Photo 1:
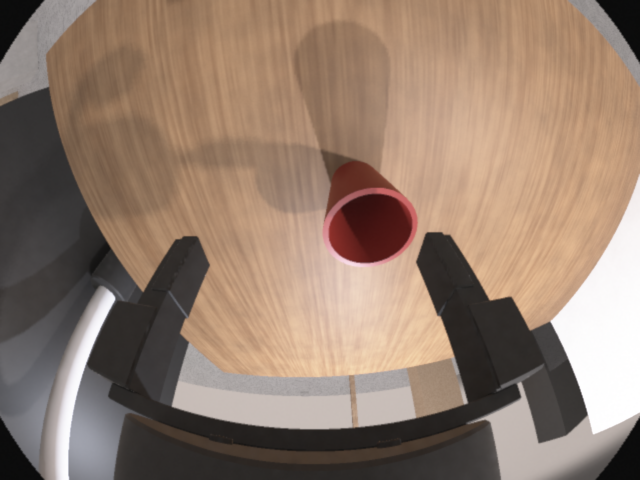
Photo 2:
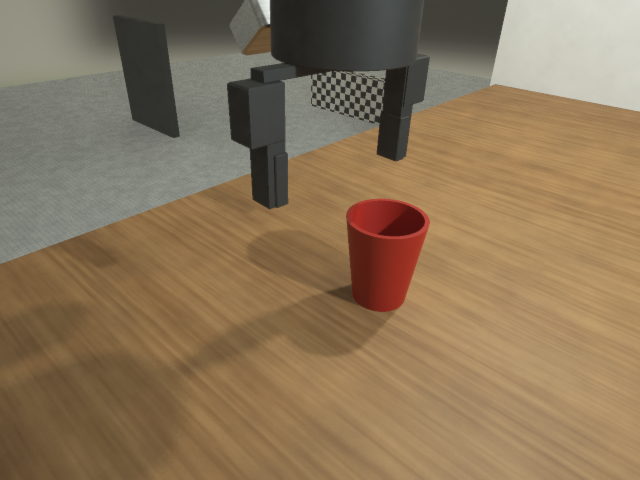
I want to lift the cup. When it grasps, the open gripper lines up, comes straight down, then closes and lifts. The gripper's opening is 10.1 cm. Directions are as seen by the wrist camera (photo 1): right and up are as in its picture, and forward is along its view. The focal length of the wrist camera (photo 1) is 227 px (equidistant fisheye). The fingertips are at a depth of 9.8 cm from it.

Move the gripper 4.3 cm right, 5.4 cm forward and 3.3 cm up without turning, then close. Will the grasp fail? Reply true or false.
false

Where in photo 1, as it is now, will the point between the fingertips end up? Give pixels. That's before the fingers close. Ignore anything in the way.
(376, 199)

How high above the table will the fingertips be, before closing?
4.7 cm

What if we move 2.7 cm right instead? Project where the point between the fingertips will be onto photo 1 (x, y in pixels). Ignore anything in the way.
(371, 250)

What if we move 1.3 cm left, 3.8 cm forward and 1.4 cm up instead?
(292, 225)
